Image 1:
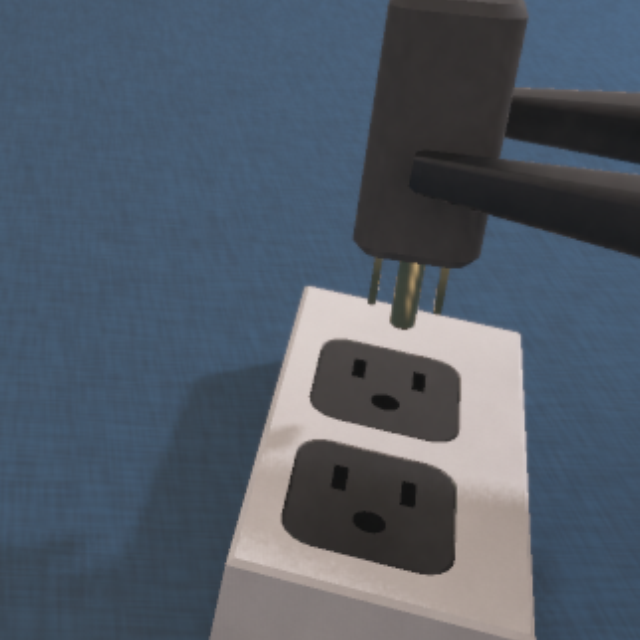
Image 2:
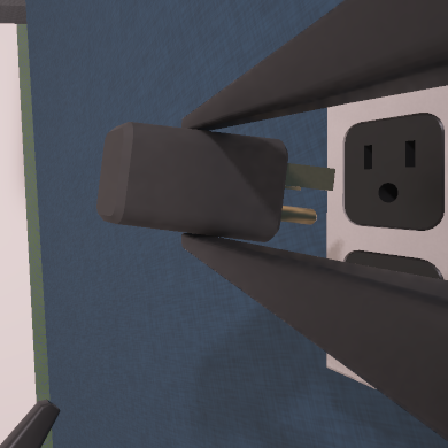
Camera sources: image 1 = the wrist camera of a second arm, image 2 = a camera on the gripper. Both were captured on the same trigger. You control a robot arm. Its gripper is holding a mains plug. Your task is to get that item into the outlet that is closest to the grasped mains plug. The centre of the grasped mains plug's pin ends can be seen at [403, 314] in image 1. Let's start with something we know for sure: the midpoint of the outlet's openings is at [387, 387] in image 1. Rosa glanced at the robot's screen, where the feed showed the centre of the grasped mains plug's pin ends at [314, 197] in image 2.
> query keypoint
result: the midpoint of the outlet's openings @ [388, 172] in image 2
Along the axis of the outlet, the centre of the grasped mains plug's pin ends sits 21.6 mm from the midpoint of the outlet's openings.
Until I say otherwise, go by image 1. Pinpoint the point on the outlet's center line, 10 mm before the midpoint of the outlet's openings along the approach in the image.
[398, 347]

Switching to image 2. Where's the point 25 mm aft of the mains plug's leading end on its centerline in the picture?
[229, 187]

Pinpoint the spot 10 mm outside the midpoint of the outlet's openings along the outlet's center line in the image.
[355, 172]

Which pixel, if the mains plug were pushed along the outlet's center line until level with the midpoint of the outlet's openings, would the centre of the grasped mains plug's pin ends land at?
[383, 198]

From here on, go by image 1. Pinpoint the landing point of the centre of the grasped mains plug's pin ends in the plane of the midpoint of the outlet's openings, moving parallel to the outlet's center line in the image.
[377, 405]

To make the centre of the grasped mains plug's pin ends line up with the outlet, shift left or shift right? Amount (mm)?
0.9 mm right

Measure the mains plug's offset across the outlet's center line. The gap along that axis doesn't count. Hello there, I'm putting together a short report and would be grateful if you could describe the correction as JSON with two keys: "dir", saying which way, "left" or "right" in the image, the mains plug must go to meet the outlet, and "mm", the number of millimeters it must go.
{"dir": "right", "mm": 0.9}

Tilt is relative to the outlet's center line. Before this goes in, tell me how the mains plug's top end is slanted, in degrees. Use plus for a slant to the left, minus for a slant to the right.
+5°

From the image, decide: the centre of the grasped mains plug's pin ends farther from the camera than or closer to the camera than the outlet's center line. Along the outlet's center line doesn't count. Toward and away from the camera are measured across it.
Closer

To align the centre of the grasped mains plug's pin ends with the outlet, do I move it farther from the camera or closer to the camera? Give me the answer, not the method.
Farther

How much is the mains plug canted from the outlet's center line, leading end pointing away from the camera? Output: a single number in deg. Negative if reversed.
-6

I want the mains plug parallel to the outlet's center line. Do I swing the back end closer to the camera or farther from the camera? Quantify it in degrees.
6° closer

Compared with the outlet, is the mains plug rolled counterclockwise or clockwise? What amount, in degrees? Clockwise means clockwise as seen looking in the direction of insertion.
1° clockwise
